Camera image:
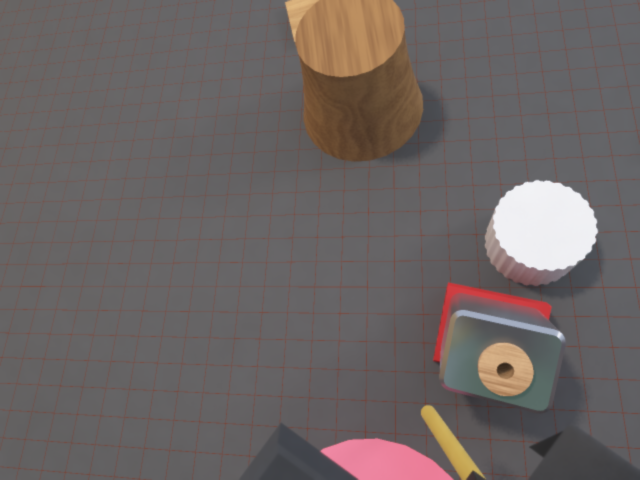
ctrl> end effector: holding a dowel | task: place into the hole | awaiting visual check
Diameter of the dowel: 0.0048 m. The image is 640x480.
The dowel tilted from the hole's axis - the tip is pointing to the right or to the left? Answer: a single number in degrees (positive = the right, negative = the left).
-17
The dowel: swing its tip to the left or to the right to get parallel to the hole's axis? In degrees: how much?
17 degrees right
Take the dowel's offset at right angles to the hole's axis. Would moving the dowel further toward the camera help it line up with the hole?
Yes
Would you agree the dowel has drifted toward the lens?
No
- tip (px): [428, 412]
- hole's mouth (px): [505, 370]
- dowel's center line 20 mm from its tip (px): [445, 438]
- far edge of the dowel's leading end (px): [429, 419]
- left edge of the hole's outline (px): [496, 371]
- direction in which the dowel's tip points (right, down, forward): [-0.02, 0.00, 1.00]
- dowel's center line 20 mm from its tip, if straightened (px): [425, 440]
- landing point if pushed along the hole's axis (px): [431, 379]
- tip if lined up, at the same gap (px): [517, 403]
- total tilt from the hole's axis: 17 degrees
